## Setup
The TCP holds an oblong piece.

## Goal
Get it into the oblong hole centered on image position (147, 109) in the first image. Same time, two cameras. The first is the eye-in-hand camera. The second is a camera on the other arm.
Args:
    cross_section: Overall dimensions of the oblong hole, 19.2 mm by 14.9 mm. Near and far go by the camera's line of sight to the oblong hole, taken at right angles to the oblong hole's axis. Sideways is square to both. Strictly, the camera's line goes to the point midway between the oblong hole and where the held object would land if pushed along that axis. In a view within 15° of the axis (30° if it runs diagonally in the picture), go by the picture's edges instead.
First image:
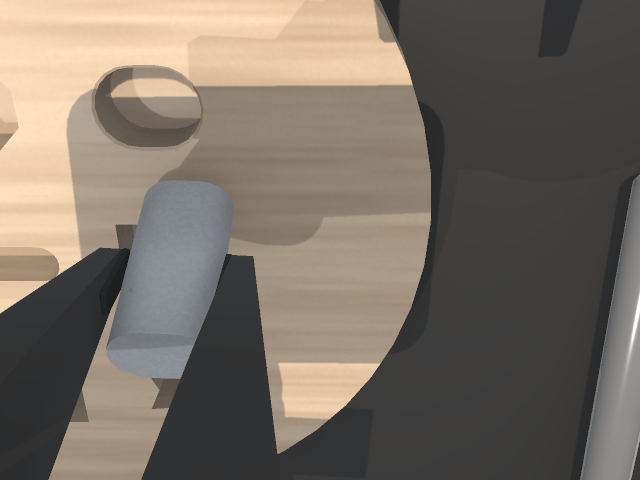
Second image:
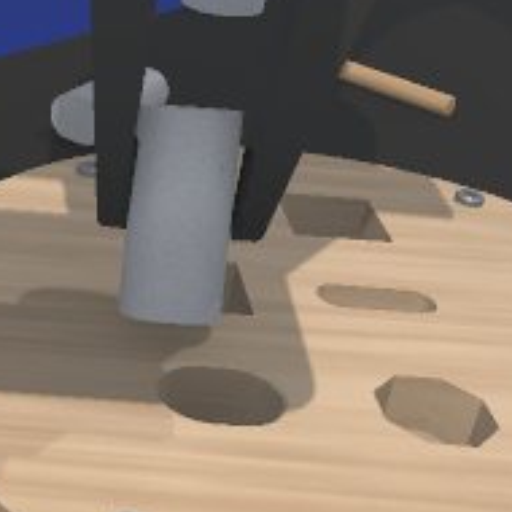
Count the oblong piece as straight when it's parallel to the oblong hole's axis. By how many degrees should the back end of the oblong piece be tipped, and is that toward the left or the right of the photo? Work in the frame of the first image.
10°, toward the left.

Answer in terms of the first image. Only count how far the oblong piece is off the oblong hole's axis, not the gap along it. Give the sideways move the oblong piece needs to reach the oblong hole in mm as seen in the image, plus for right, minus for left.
-15 mm

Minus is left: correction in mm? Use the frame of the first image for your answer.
-15 mm

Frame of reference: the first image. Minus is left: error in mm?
15 mm

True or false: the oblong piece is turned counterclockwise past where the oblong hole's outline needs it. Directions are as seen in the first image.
False

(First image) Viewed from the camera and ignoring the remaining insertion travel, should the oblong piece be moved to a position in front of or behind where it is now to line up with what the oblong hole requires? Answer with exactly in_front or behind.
in_front

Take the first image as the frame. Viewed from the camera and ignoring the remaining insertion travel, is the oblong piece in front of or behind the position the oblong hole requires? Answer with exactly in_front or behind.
behind

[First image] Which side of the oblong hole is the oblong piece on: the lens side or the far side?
the far side

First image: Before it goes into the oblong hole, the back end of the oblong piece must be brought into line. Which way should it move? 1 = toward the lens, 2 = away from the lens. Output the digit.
1

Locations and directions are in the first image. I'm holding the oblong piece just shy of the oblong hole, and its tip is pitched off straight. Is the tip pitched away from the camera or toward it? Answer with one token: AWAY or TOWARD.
TOWARD
